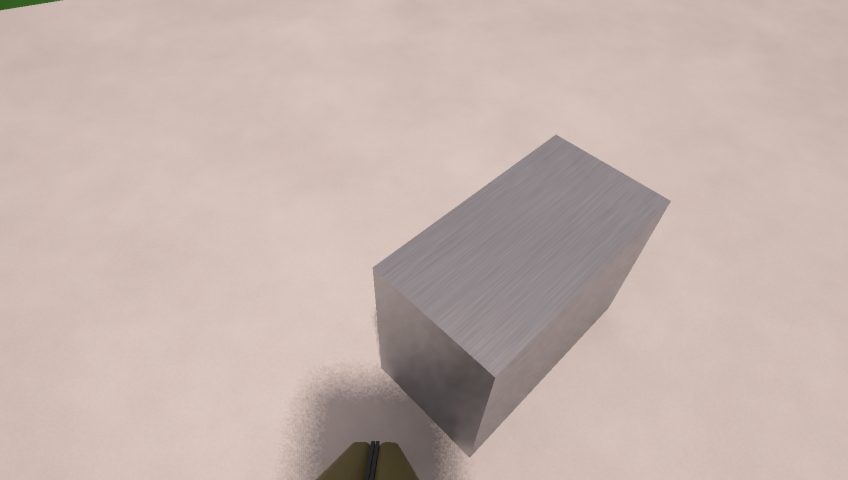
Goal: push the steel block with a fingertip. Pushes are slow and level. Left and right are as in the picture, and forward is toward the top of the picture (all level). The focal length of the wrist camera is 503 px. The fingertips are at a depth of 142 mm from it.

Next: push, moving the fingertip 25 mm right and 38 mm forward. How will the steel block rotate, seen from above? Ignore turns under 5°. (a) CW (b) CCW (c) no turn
a

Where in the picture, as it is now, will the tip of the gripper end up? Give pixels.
[456, 343]

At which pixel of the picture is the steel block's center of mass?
[514, 291]

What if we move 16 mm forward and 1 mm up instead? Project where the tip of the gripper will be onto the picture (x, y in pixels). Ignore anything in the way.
[378, 406]
